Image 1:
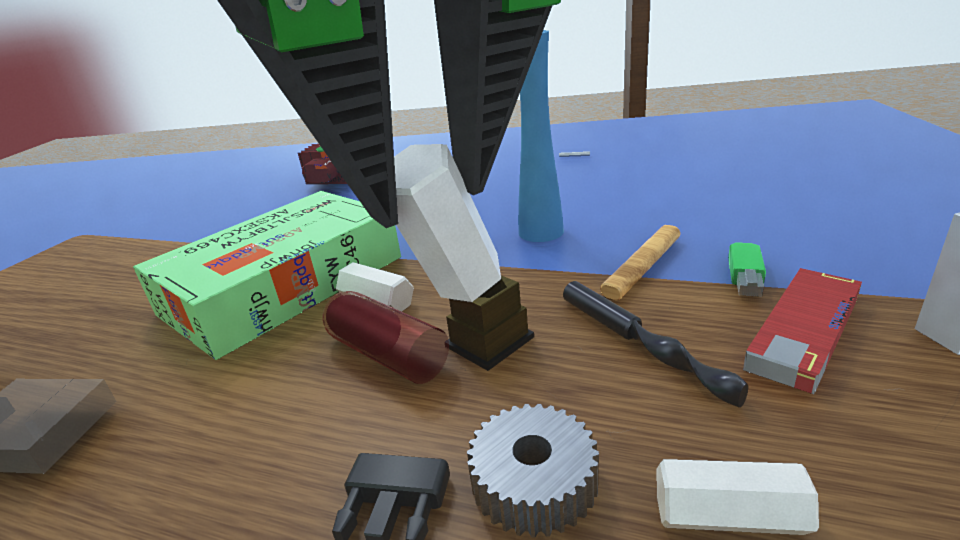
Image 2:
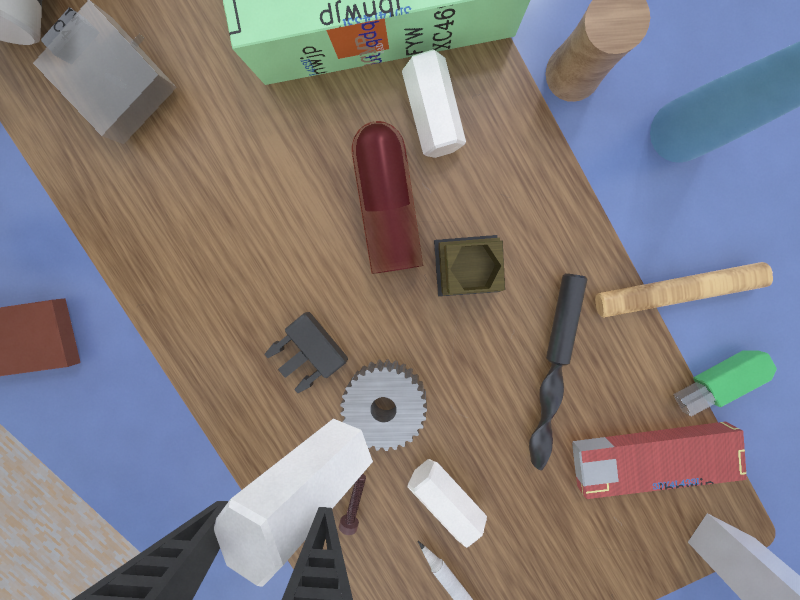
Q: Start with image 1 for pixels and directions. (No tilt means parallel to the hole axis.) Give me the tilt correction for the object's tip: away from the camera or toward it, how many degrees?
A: Toward the camera, 16°
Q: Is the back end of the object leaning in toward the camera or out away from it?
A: toward
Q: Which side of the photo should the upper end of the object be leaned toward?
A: The right.
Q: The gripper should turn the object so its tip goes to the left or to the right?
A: So the tip goes to the left.
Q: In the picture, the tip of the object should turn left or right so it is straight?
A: left
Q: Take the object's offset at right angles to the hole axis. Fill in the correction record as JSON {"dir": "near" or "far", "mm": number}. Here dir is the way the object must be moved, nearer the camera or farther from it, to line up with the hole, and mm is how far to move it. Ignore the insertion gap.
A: {"dir": "far", "mm": 81.6}
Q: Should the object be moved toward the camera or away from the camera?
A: away from the camera
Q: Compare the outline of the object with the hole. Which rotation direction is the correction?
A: Counterclockwise
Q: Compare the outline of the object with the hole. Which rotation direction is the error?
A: Clockwise
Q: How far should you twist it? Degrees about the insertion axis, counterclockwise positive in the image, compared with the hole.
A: +14
